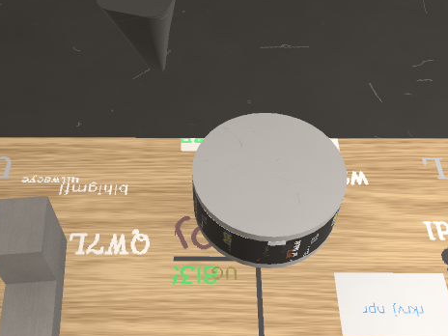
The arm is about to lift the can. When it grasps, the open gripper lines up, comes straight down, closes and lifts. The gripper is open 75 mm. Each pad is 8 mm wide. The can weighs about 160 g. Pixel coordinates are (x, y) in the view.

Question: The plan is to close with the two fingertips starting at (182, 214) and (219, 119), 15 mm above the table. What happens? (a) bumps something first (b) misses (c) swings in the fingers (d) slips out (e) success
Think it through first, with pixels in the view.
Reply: Way in: clear.
The fingers overlap it by 20 mm from their tips.
They meet a corner or a slope.
That's too steep for friction to hold.
Answer: d
